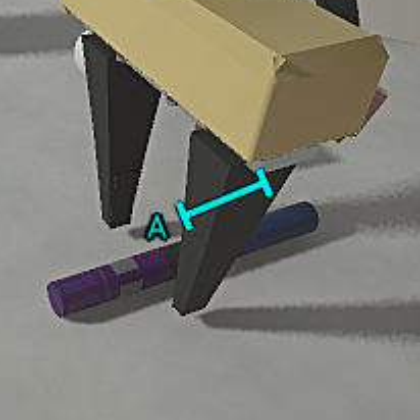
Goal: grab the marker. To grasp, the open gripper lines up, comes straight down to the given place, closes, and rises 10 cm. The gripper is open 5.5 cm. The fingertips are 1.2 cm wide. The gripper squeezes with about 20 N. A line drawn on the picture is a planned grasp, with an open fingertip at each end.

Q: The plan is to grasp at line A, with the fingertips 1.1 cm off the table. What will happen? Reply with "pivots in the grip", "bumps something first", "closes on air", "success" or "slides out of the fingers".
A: closes on air
